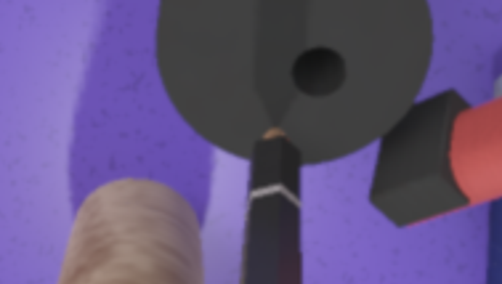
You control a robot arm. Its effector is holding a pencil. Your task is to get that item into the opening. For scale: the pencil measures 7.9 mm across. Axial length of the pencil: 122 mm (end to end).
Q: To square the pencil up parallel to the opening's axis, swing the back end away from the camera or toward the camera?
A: away
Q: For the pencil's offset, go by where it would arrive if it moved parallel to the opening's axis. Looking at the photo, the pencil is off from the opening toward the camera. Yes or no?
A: No
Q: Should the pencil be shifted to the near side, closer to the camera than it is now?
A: Yes
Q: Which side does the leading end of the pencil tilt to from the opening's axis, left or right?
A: right
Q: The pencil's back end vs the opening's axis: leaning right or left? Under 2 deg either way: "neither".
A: left
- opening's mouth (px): (319, 72)
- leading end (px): (276, 128)
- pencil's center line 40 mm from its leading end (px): (270, 267)
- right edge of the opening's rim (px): (347, 68)
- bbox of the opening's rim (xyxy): [291, 46, 346, 96]
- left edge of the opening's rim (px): (291, 76)
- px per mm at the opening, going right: 6.7
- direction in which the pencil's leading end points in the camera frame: [0.07, -0.36, 0.93]
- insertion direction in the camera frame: [0.00, -0.42, 0.91]
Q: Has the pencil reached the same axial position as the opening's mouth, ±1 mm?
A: yes
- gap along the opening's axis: 0 mm
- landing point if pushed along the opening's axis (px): (275, 127)
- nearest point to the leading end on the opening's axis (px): (319, 72)
